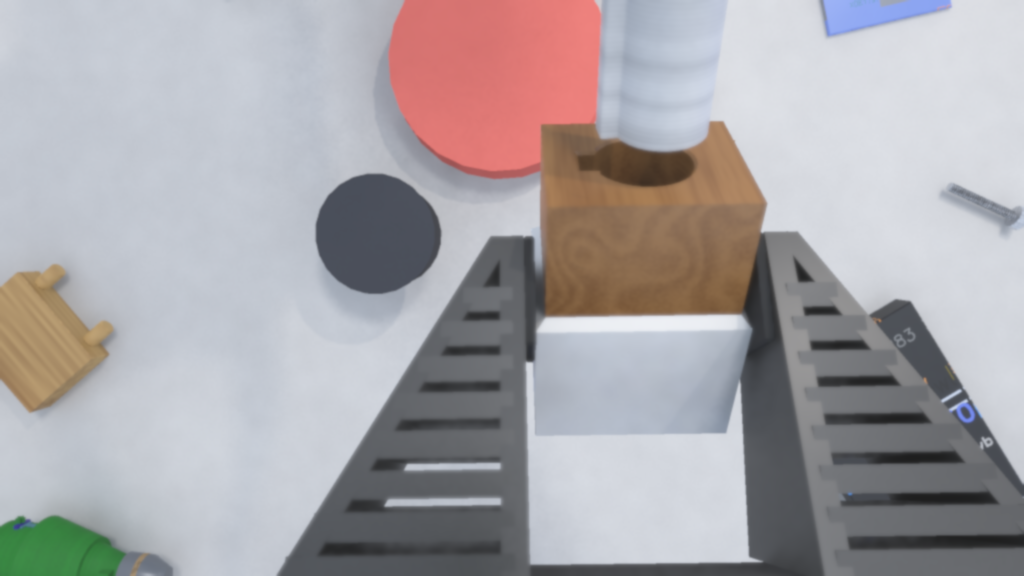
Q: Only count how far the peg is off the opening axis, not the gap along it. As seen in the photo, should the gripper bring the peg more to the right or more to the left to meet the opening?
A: It should bring it more to the left.

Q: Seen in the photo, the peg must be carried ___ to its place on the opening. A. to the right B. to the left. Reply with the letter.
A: B

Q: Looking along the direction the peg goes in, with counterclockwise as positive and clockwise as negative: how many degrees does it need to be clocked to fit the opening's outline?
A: -5°

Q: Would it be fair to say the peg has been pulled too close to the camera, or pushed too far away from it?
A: pulled

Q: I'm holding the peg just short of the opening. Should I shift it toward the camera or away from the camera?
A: I should shift it away from the camera.
